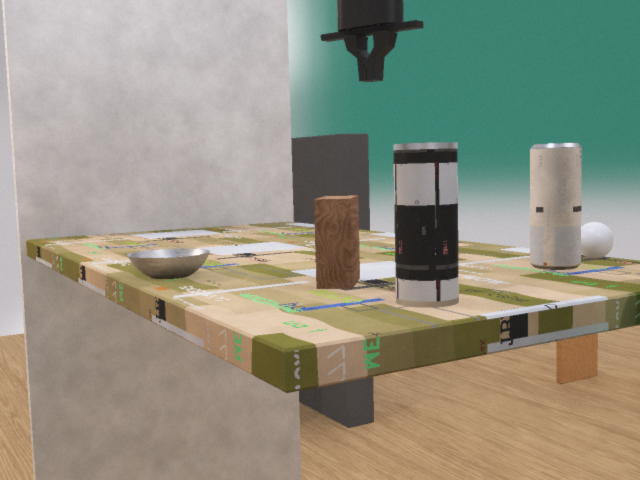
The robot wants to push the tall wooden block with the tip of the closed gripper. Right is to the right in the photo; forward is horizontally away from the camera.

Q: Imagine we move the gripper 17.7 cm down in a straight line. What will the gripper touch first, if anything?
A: The tall wooden block
